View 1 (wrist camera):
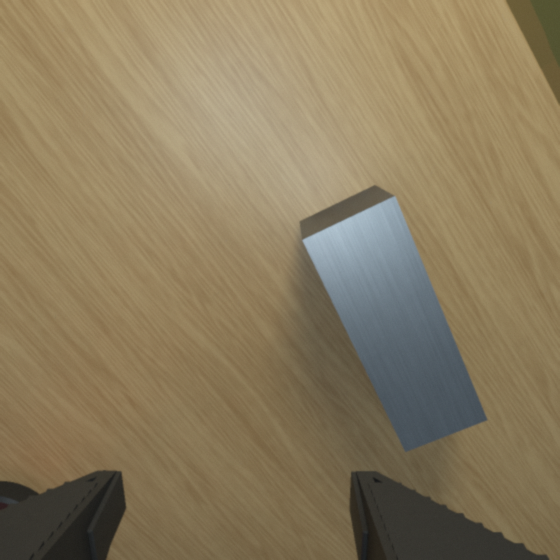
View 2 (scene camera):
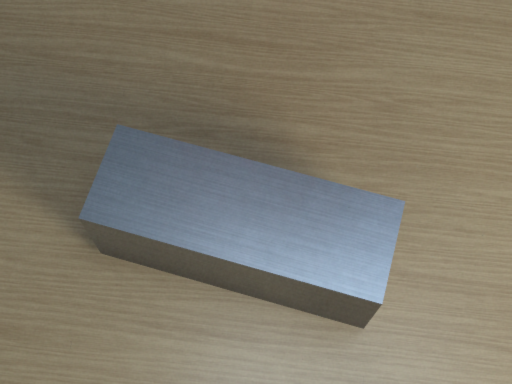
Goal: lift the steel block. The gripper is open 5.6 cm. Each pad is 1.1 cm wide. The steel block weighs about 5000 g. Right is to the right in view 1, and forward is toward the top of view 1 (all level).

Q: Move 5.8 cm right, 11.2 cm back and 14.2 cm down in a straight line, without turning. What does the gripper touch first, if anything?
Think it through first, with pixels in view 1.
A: Path of the gripper's tip: (236, 489) to (360, 469)
Height above the table: 24.1 cm to 10.0 cm
Nothing is in the way.
Answer: Nothing
